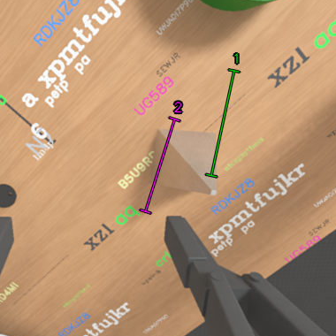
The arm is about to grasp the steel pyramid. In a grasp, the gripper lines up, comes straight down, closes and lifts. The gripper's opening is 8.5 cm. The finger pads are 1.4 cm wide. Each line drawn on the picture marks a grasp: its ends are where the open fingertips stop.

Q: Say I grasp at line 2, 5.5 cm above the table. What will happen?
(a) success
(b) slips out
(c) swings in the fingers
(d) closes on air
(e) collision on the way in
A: d
